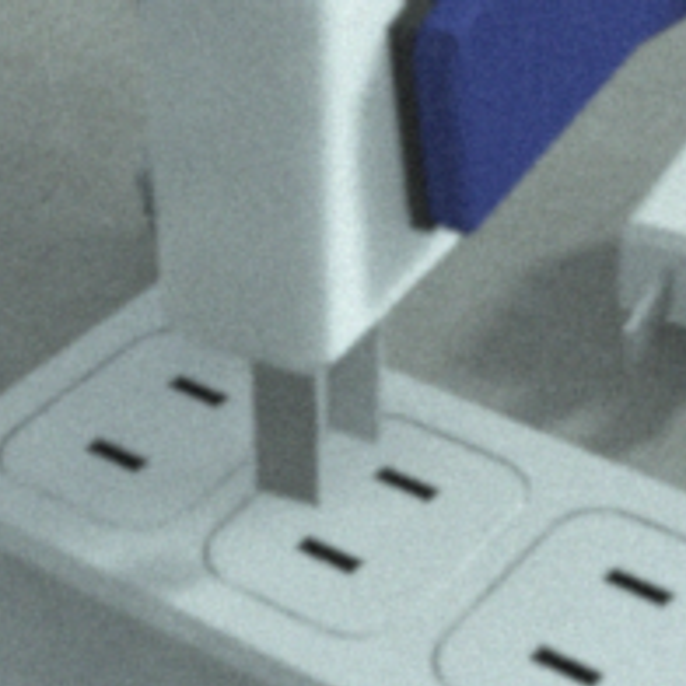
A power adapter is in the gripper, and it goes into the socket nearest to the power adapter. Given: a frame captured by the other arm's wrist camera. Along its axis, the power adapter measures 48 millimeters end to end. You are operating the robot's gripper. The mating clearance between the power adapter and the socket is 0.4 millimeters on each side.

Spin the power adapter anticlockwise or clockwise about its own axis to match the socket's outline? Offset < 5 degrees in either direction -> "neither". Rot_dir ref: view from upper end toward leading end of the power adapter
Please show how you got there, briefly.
Across its leading end, its midline runs from [291, 457] to [352, 474]
Matched to the socket, that would run from [295, 454] to [348, 477]
So it's rolled about 13° anticlockwise
Answer: clockwise
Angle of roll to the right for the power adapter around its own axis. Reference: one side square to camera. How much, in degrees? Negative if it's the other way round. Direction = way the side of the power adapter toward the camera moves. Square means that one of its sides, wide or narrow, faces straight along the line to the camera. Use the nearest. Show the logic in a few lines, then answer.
Across its leading end, its midline runs from [291, 457] to [352, 474]
Square to the camera, that would run from [288, 465] to [355, 466]
So it's rolled about 26° to the left
Answer: -26
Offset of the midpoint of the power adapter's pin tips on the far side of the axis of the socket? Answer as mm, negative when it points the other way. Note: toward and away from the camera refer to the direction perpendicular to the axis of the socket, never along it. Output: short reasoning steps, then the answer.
Leading end at [322, 465], socket at [368, 518]
Gap along the axis ≈ 10.0 mm
Pushed straight in, it lands at [334, 546]
Its miss has a component of 23.1 px nearer to the camera
Scale that way ≈ 6.74 px/mm
Offset = 23.1 / 6.74 = 3.4 mm
Answer: -3.4
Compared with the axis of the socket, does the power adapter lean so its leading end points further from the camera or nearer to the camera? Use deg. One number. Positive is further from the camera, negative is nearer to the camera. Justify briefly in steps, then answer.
If it were straight, the power adapter would be seen about 51° from end-on
It's seen about 59° from end-on
Its upper end leans 59 - 51 = 8° further from the camera, so its leading end points nearer to the camera
Answer: -8
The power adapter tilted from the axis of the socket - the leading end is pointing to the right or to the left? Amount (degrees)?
left, 7 degrees
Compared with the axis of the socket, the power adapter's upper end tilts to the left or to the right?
right
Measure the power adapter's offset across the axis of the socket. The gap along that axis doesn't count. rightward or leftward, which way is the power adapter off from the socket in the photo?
leftward
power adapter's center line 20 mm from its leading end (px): [319, 262]
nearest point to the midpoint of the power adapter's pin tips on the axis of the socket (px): [358, 438]
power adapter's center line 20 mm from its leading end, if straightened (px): [294, 278]
